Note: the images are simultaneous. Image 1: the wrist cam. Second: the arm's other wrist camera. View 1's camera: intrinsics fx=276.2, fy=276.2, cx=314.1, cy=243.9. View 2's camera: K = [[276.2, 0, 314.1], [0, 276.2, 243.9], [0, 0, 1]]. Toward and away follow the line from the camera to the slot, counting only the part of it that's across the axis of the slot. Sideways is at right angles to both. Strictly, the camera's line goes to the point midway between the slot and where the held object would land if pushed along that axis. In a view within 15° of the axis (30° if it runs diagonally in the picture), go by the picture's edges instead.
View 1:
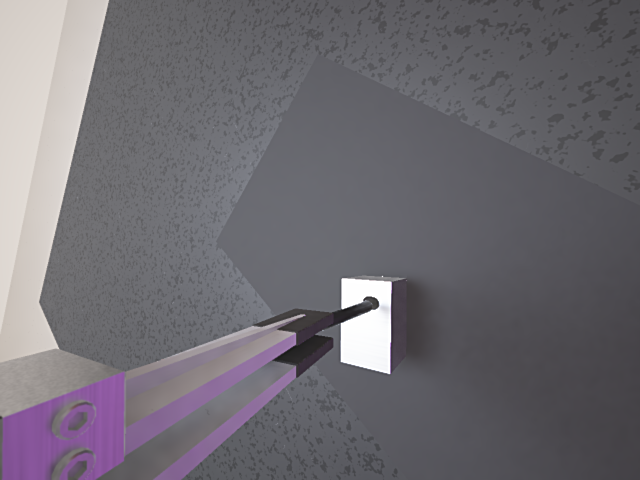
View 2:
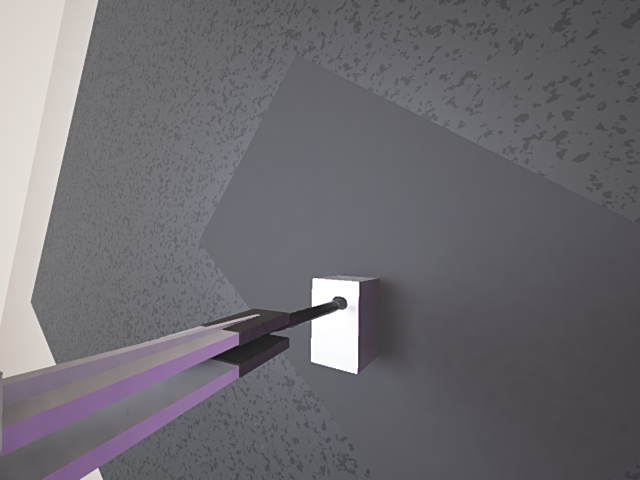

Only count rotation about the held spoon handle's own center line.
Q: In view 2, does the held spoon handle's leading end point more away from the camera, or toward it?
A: Away
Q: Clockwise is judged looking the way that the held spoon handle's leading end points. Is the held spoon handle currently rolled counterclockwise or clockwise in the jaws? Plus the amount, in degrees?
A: 26° counterclockwise
